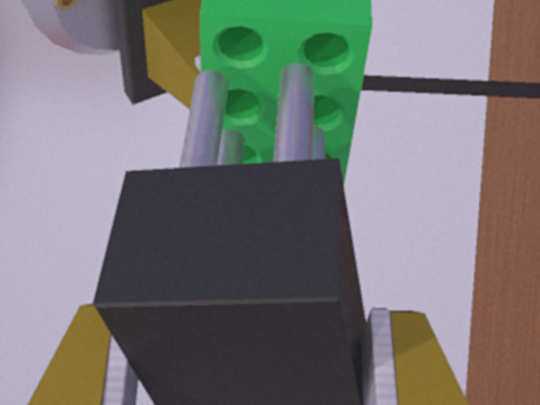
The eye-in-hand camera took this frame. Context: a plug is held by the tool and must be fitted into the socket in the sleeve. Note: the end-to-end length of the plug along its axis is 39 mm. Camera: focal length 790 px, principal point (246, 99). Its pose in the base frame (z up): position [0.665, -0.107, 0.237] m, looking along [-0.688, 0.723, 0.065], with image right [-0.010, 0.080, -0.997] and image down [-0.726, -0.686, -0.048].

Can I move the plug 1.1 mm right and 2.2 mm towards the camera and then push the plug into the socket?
No. Turn the plug 12° clockwise, as seen from its rear end. Then make that move, and push it straight in.

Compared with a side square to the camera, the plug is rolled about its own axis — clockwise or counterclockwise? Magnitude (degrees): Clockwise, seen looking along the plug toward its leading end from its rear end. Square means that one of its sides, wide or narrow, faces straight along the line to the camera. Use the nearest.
Counterclockwise, 13°

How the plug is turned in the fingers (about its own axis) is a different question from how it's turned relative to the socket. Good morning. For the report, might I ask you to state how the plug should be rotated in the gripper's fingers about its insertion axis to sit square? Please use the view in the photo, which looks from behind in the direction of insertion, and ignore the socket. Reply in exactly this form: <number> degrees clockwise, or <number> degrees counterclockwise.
11 degrees clockwise

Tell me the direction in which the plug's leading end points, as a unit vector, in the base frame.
[0.03, 1.00, -0.01]

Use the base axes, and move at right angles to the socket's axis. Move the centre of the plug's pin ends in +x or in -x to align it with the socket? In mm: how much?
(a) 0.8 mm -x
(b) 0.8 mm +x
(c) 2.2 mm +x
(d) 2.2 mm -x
c

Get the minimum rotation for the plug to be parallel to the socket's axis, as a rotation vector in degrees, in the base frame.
[0, 0, 0]
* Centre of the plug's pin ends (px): (269, 137)
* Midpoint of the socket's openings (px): (278, 110)
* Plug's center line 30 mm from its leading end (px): (253, 319)
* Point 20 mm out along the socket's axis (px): (270, 219)
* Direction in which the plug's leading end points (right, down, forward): [0.09, -0.71, 0.70]
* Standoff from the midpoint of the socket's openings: 3.6 mm
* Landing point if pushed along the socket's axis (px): (270, 120)
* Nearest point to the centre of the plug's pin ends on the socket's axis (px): (277, 128)
